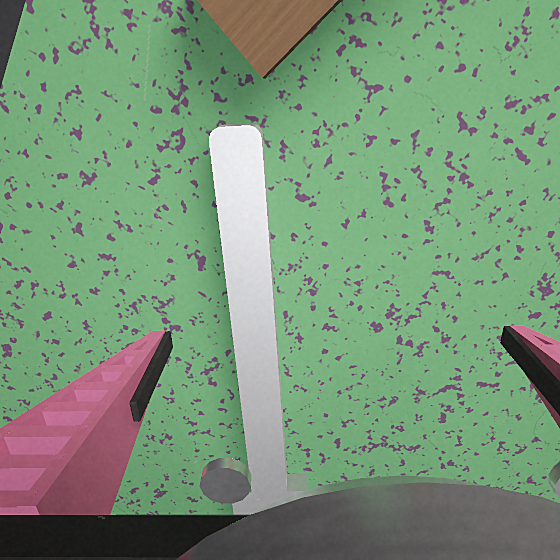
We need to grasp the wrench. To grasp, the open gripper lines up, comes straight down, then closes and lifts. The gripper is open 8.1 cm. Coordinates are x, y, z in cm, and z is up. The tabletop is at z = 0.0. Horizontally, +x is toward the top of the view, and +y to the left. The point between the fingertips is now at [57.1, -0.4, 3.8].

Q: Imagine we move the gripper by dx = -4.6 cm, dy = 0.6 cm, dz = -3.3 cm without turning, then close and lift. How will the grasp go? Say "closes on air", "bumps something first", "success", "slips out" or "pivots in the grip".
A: success
